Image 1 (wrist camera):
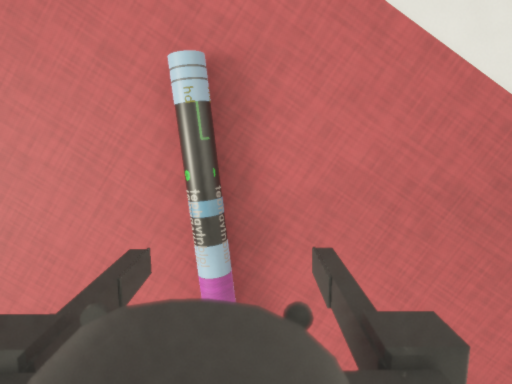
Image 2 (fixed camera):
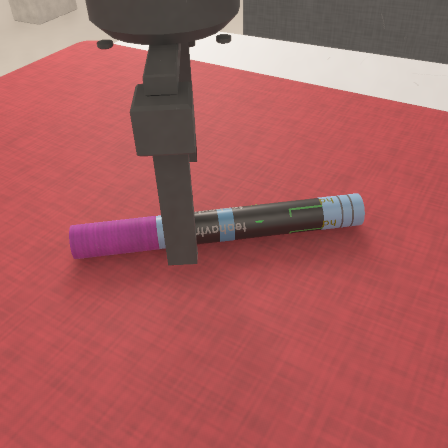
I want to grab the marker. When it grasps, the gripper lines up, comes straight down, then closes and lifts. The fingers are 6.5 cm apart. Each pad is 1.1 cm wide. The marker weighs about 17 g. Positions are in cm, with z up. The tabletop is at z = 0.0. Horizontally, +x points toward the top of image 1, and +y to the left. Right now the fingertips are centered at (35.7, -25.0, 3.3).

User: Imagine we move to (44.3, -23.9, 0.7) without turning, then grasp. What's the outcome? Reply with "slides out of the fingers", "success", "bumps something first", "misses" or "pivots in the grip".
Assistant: success
